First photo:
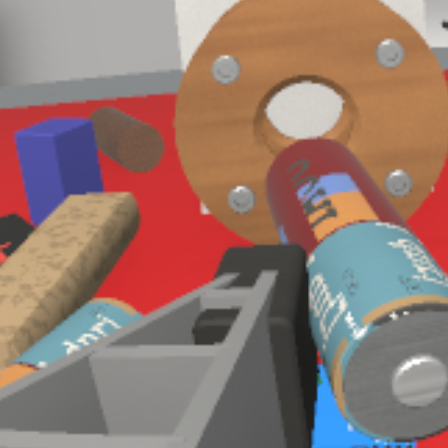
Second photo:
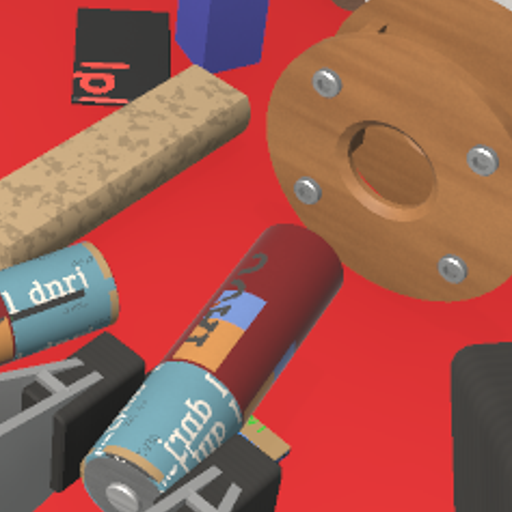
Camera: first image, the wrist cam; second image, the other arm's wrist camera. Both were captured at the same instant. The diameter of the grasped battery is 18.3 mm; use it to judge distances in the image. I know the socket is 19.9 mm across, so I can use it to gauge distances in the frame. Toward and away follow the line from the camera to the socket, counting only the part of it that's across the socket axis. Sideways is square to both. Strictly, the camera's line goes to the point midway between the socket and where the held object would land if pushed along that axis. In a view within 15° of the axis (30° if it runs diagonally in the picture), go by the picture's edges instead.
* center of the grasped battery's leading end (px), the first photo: (314, 184)
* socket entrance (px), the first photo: (307, 128)
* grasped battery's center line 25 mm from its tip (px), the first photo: (342, 237)
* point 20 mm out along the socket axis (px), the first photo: (310, 154)
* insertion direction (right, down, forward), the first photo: [-0.08, -0.24, 0.97]
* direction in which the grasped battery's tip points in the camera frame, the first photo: [-0.21, -0.24, 0.95]
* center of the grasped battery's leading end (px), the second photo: (301, 260)
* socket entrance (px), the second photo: (385, 171)
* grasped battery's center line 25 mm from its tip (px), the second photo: (240, 342)
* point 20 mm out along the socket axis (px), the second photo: (333, 221)
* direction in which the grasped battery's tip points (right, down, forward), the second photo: [0.53, -0.54, 0.66]
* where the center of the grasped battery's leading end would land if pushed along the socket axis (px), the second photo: (383, 181)
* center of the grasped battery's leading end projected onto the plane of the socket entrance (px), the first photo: (308, 139)
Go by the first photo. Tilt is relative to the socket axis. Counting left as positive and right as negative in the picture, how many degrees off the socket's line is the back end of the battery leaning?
-7°
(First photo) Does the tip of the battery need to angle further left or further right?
Further right
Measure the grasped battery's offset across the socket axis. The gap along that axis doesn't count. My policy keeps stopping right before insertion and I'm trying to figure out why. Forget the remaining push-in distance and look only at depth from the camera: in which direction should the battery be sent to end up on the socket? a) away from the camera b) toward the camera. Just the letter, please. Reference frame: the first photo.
b
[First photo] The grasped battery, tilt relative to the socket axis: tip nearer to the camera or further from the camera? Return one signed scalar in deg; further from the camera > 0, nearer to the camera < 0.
-1
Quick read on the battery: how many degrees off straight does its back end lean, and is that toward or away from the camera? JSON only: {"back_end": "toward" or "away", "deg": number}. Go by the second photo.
{"back_end": "toward", "deg": 2}
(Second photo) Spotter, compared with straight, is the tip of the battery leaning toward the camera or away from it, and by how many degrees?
Away from the camera, 2°
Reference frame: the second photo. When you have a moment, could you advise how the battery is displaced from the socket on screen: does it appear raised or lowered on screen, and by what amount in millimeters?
Lowered, 1.2 mm
